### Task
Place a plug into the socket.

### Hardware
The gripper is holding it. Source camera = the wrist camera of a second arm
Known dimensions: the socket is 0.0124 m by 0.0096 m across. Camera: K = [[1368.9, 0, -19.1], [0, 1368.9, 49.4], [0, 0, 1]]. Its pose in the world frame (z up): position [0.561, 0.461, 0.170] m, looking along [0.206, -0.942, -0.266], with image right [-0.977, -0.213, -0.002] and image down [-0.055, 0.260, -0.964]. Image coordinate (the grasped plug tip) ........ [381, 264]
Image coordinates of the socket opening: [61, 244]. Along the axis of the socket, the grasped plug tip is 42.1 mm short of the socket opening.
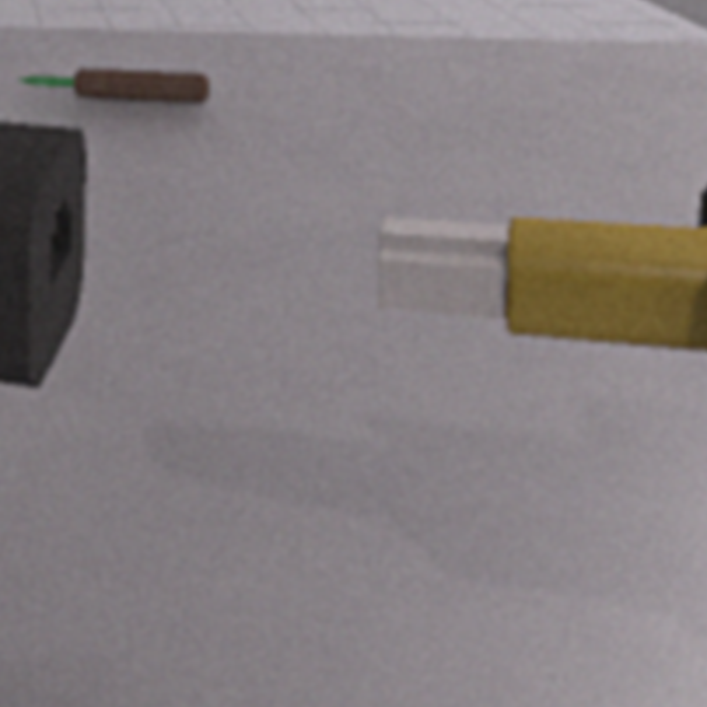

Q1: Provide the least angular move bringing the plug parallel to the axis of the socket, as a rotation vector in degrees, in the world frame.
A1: [0, -4, 4]
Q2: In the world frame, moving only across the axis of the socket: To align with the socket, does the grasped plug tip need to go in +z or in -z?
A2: -z
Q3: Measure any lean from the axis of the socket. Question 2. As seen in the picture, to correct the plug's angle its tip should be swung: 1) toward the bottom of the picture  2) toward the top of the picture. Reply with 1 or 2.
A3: 2
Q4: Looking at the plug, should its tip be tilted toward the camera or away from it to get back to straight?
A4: toward
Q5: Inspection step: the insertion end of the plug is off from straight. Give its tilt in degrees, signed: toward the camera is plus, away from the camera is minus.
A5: -5.6°
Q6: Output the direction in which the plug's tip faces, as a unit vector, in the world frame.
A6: [0.99, -0.15, -0.08]
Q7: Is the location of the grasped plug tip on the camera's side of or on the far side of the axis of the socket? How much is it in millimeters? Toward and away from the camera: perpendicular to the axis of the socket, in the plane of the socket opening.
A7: Can't tell exactly from this view: probably between 6.0 mm to the camera's side and 4.0 mm to the far side. A closer look or another angle would help.
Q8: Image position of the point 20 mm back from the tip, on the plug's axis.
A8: [551, 277]
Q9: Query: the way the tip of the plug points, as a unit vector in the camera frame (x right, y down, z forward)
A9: [-0.93, -0.02, 0.36]
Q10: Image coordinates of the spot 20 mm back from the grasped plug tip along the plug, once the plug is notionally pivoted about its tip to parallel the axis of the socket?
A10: [549, 283]
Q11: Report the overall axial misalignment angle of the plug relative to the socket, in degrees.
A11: 6.0
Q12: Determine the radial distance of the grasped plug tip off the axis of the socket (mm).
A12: 2.8
